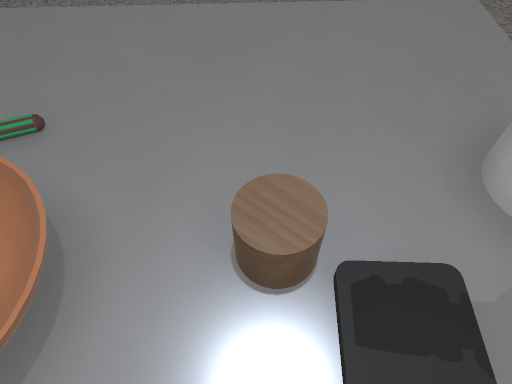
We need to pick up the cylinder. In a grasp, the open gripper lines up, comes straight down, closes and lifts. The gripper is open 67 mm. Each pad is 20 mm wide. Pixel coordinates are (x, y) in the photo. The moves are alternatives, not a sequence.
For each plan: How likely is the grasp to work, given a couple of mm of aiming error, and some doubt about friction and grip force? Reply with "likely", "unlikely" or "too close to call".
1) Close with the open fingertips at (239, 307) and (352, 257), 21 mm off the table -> unlikely
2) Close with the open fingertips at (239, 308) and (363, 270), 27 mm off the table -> unlikely
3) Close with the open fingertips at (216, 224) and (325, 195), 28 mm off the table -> likely
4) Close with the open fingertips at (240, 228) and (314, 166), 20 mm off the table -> unlikely
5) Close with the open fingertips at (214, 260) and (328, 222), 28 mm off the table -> likely
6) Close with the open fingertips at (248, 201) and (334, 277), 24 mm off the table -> too close to call
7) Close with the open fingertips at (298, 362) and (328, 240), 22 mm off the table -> unlikely
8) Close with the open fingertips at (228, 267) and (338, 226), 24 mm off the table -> likely
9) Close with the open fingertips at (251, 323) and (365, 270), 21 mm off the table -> unlikely
